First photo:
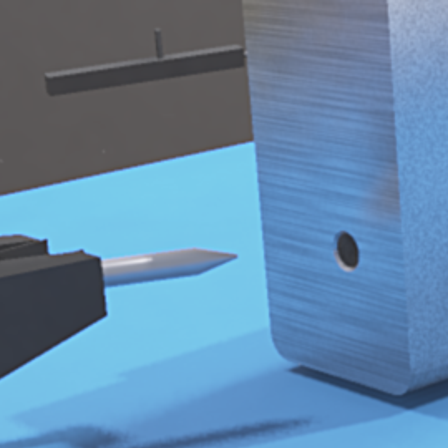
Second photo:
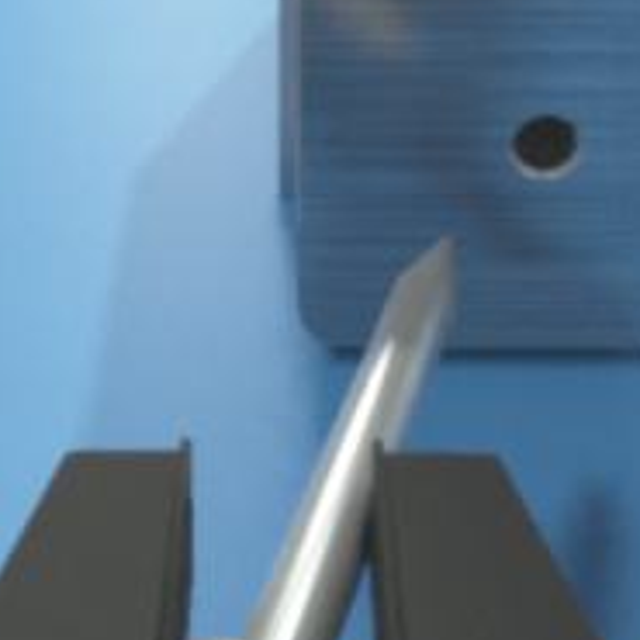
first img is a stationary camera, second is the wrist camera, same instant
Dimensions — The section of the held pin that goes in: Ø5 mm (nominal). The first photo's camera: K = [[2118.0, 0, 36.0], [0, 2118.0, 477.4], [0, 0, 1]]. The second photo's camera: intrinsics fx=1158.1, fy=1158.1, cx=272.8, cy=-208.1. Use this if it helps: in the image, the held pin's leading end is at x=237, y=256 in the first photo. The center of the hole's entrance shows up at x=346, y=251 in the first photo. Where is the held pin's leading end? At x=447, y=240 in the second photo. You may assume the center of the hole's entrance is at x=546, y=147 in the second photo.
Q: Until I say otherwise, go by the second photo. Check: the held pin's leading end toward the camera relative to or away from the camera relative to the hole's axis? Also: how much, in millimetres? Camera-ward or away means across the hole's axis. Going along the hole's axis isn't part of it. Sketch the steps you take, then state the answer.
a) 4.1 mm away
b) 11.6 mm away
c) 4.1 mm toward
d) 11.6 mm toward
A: The second photo: tip at x=447, y=240, hole at x=546, y=147
The first photo: tip at x=237, y=256, hole at x=346, y=251
Let g be the gap along the axis, d the offset away from the second photo's camera, and s the offset to the right in the second photo
s ≈ -10.8 mm
In the second photo it looks 4.7 mm out along the axis: 0.59 g + 0.8 d + 0.06 s = 4.7
In the first photo it looks 18.1 mm out along the axis: 0.8 g + 0.03 d - 0.6 s = 18.1
Solving: g = 14.7 mm, d = -4.1 mm
Final answer: c
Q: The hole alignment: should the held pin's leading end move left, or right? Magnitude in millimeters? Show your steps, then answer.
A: Tip at x=447, y=240, hole at x=546, y=147
Gap along the axis ≈ 14.7 mm
Pushed straight in, it lands at x=427, y=139
Its miss has a component of 112.6 px left
Scale that way ≈ 10.4 px/mm
Offset = 112.6 / 10.4 = 10.8 mm
Final answer: right, 10.8 mm
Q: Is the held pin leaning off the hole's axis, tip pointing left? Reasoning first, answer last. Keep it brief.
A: Tip at x=447, y=240
30 mm back along its center line: x=333, y=531
If it were straight, that would be at x=515, y=576
The difference has a component of 165.2 px left
At about 16.4 px/mm, that's 165.2 / 16.4 = 10.1 mm
Its rear end leans asin(10.1 / 30) = 20° that way, so its tip points right
Final answer: no
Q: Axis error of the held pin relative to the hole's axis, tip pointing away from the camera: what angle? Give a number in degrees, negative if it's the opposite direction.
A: +8
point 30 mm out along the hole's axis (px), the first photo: x=205, y=293
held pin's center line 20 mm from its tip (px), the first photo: x=125, y=271
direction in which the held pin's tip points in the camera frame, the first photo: [0.98, -0.15, 0.14]
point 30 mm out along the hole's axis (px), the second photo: x=636, y=393
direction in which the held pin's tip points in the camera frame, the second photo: [0.37, -0.25, 0.90]
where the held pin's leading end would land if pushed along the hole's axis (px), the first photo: x=303, y=236
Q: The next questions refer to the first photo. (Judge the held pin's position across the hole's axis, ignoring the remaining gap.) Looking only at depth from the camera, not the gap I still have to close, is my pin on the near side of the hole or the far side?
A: It's on the far side.
